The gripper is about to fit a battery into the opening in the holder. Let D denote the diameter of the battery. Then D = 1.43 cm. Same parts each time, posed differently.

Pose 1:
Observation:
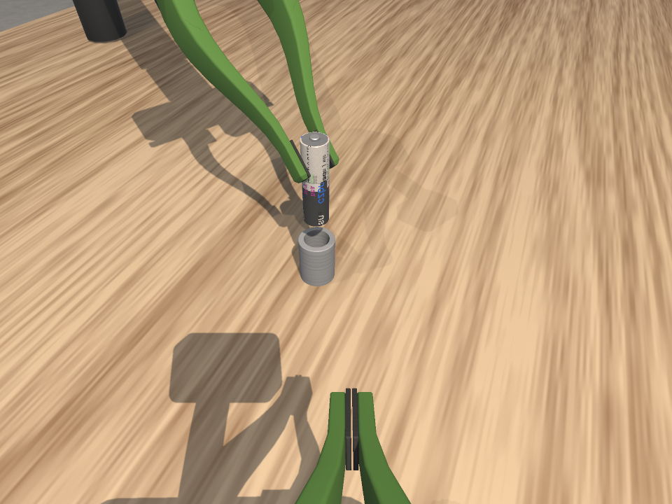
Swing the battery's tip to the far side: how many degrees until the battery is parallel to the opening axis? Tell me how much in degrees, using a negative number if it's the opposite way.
0
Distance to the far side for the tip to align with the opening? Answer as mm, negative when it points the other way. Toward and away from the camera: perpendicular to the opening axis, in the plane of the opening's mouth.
0.0
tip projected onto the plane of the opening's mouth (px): [316, 238]

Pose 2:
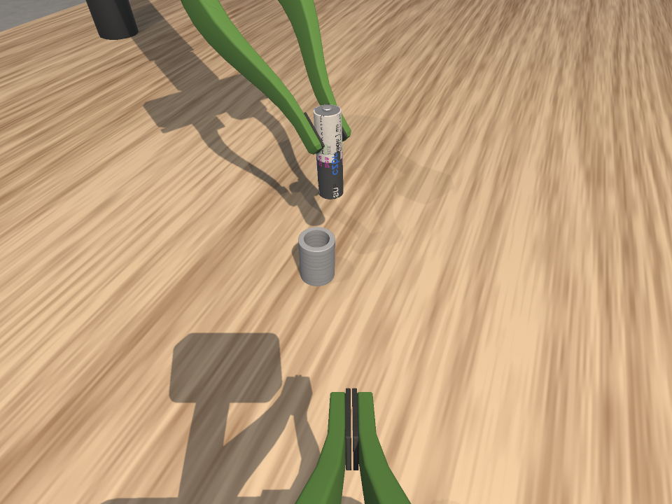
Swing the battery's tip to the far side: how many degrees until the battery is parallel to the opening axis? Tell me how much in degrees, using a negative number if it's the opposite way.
3
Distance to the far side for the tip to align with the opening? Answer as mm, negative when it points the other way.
-16.7
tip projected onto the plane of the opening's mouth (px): [330, 220]

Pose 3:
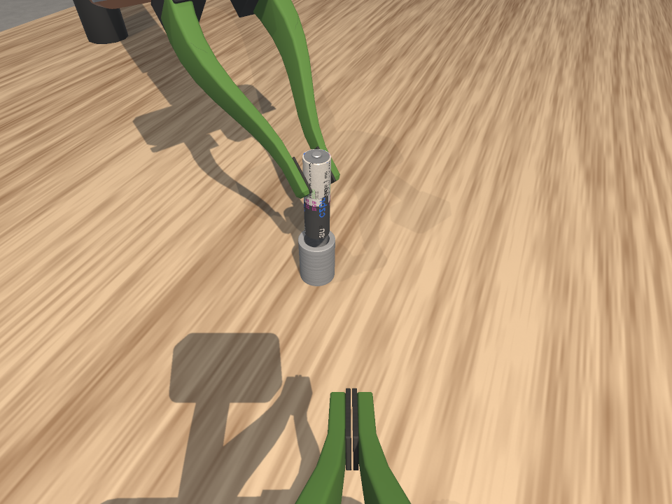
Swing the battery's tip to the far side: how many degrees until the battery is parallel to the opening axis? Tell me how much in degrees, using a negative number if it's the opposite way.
0
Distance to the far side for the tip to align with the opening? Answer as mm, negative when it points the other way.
0.0
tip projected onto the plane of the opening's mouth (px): [317, 238]

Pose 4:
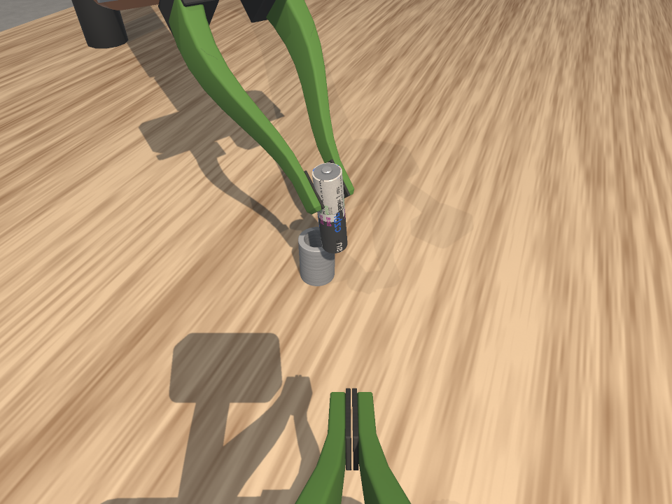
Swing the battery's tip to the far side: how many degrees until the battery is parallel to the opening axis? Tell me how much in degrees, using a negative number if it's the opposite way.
-3
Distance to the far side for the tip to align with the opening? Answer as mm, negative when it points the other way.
12.4
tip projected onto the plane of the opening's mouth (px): [334, 253]

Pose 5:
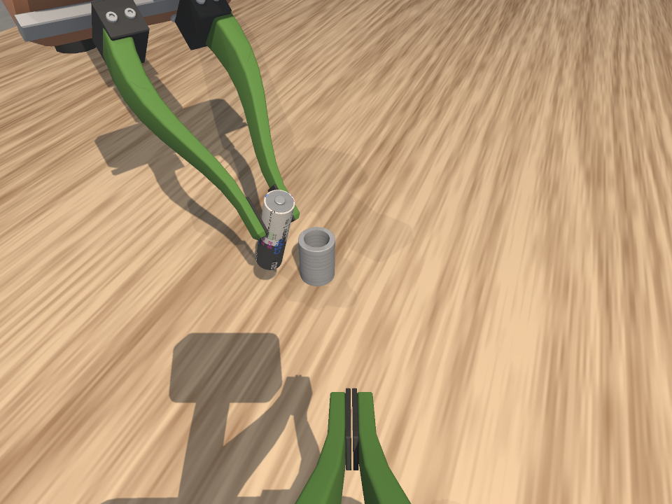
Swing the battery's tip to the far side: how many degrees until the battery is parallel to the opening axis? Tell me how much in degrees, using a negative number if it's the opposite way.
-13
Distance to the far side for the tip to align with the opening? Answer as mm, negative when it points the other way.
16.3
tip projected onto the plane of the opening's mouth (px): [269, 261]

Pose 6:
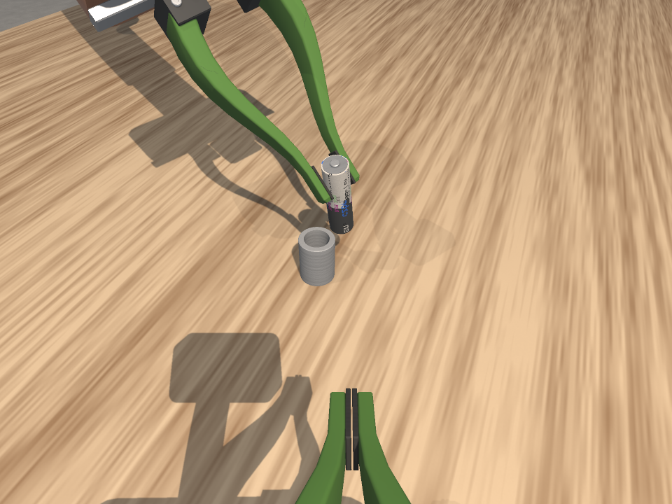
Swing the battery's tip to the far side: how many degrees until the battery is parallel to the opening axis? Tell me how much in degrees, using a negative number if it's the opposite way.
-12
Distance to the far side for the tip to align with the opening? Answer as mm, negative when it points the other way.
-9.3
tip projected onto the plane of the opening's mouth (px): [341, 228]

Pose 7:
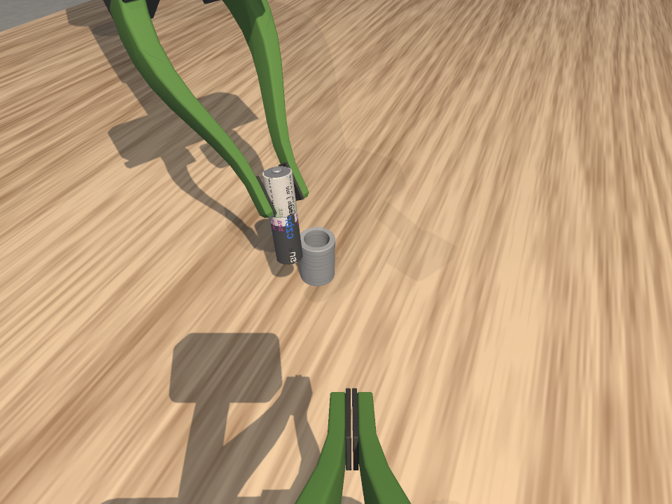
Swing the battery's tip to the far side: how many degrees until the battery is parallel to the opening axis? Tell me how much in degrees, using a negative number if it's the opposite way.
11
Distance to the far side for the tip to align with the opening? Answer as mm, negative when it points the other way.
19.6
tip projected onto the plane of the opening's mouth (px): [290, 263]

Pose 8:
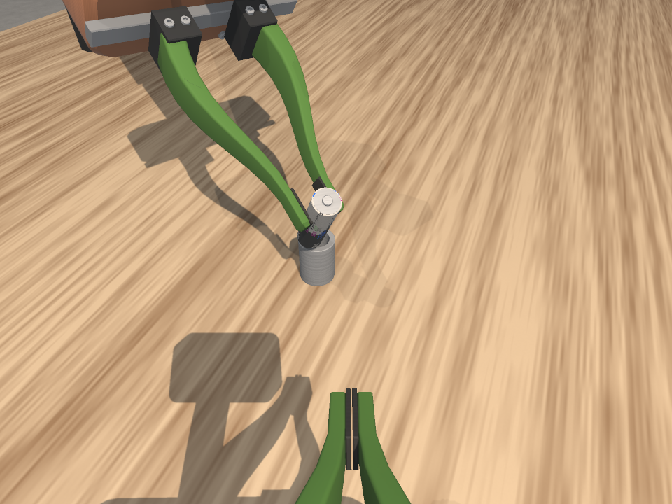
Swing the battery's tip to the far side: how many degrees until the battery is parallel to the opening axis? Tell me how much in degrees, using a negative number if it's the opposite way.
-29
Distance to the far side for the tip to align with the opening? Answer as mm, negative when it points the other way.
6.3
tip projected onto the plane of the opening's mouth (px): [310, 246]
